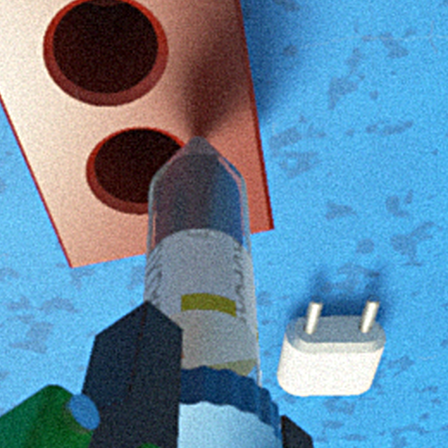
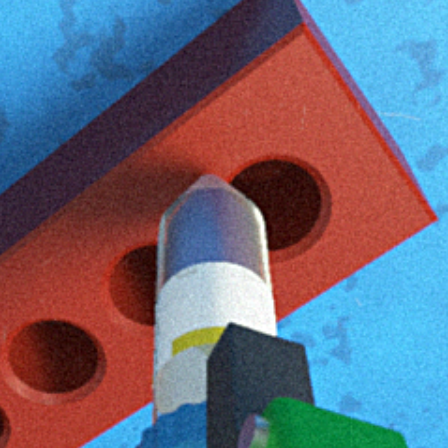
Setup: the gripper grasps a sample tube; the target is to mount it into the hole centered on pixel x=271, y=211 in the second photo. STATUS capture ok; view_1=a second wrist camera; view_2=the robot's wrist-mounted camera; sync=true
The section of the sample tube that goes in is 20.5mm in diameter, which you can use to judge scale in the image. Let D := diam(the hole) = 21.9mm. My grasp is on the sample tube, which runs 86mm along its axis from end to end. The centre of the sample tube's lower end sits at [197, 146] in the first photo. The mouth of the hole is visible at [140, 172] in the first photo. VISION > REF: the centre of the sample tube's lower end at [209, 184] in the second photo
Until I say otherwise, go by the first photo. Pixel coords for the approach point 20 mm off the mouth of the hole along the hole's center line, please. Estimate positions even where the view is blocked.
[143, 231]
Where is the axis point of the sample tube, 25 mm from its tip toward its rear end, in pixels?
[198, 215]
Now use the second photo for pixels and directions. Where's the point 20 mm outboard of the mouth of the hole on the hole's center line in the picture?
[283, 257]
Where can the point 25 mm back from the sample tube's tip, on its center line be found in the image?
[212, 253]
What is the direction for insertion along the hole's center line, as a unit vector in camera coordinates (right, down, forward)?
[-0.01, -0.61, 0.79]
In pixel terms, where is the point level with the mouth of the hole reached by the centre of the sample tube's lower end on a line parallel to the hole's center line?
[209, 179]
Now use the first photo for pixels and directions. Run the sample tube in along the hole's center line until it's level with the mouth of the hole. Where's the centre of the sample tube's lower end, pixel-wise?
[197, 139]
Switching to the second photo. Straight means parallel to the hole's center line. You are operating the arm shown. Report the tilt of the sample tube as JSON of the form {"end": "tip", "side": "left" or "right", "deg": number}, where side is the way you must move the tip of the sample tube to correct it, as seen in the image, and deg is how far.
{"end": "tip", "side": "left", "deg": 3}
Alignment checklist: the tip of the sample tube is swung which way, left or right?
right
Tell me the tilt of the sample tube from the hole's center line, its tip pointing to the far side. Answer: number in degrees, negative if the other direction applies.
-5
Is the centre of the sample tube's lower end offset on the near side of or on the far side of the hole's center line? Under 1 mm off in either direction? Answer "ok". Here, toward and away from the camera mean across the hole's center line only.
near side
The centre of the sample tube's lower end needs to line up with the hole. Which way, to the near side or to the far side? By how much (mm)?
10.4 mm to the far side
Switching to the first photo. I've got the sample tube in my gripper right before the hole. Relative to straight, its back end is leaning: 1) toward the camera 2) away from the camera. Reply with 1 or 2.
1
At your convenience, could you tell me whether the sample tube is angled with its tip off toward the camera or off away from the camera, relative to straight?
Away
